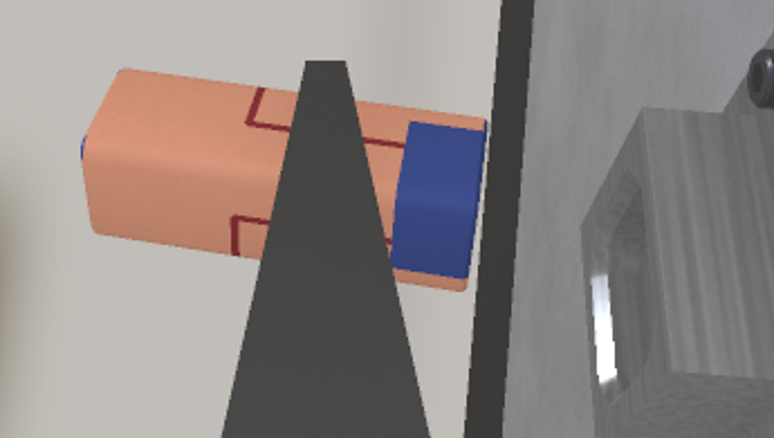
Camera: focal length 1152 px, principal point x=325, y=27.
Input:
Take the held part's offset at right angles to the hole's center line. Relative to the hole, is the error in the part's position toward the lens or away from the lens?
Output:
Away from the lens
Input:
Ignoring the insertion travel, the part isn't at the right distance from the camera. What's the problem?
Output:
It's too far from the camera.
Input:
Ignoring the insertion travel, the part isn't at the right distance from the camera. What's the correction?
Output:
Bring it closer to the camera.
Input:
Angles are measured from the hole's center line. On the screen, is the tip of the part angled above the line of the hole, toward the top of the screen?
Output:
No
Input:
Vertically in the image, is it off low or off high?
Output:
High
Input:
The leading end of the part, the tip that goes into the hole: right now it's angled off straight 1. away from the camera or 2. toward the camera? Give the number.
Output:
2
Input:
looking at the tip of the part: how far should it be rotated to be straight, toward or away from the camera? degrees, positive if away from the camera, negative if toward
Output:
+7°
